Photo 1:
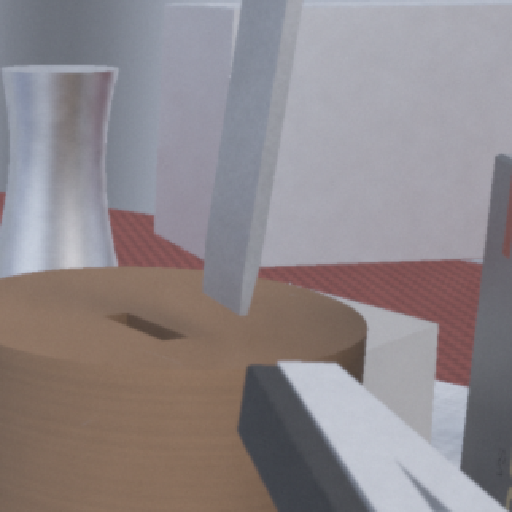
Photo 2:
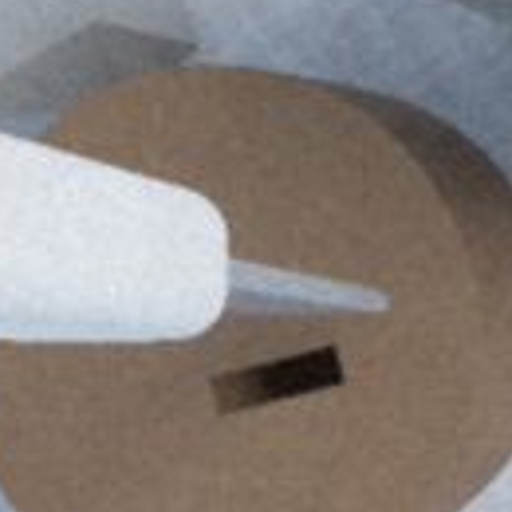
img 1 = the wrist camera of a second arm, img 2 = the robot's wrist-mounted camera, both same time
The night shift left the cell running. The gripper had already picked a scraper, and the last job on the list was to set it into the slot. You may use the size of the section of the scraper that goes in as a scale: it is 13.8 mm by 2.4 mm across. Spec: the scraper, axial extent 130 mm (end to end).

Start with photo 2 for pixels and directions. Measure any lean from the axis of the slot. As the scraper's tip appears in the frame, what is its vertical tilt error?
Tip tilted down
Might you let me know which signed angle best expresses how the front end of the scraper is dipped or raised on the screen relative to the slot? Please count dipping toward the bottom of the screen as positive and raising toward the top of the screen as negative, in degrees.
+4°
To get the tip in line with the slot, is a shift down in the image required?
yes
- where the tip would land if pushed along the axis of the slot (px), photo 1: (221, 337)
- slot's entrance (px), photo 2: (276, 380)
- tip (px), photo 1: (223, 303)
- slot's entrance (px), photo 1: (144, 326)
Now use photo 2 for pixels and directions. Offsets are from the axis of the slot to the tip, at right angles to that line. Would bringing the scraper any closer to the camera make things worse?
Yes
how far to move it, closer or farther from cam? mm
farther, 9.8 mm
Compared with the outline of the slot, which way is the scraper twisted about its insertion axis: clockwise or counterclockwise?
It's twisted clockwise.
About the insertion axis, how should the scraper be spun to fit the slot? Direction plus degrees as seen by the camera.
CCW 14°
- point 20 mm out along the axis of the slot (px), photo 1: (150, 201)
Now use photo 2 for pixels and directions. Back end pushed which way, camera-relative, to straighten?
Away from the camera.
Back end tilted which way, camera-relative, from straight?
Toward the camera.
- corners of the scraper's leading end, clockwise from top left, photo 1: (202, 291), (209, 292), (247, 315), (239, 315)
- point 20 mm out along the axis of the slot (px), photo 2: (222, 394)
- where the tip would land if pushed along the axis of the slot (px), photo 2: (343, 303)
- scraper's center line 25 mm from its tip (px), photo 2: (272, 295)
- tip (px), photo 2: (330, 305)
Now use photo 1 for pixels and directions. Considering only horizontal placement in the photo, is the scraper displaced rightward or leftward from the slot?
It's displaced rightward.
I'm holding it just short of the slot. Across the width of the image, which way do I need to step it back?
To the left.
